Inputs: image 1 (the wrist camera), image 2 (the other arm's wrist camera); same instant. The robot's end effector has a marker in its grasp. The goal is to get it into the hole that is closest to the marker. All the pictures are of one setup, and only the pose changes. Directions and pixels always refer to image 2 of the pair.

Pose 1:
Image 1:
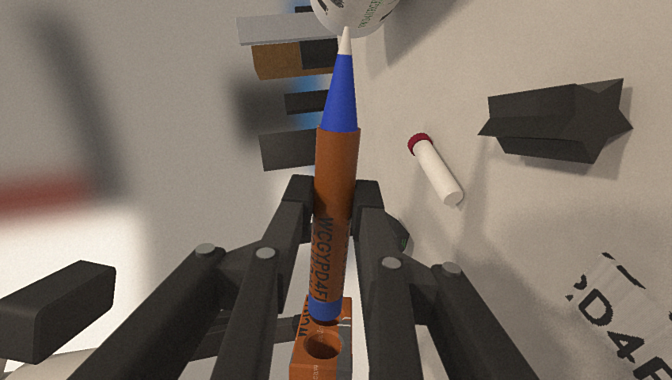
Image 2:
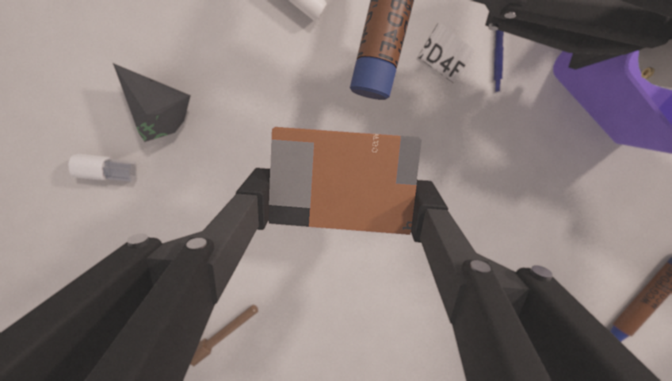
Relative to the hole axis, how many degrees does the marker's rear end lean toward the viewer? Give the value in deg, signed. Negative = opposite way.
-3
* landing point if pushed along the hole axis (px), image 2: (365, 133)
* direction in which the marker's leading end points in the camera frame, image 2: [-0.23, 0.96, 0.14]

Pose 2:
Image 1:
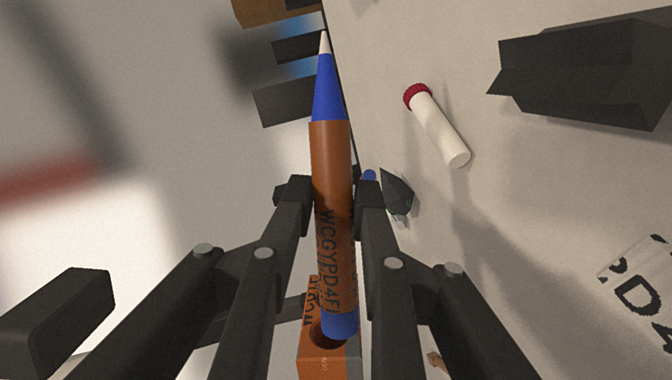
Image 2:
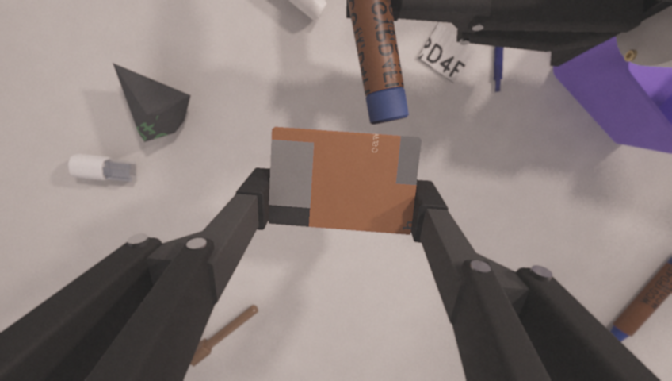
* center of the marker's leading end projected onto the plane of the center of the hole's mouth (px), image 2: (388, 135)
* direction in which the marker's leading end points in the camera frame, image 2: [0.20, 0.97, 0.15]

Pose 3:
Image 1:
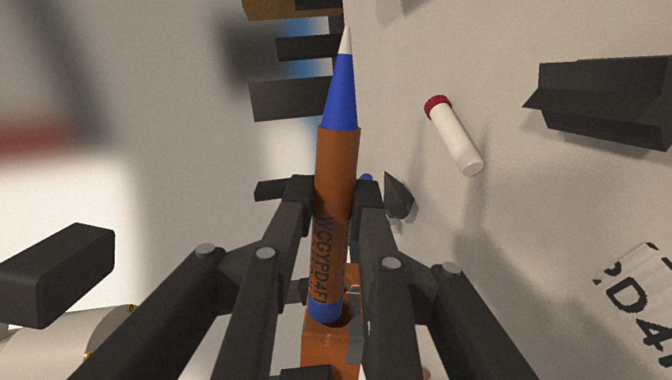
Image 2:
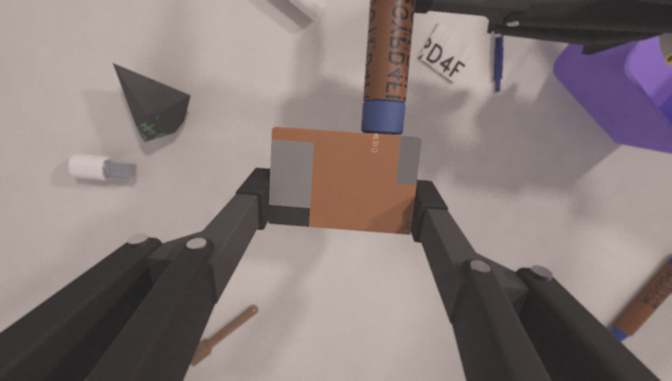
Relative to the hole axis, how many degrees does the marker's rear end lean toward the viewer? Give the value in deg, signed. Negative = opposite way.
0
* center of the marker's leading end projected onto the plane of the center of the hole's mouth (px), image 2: (381, 134)
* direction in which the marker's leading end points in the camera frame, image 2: [-0.06, 0.98, 0.17]
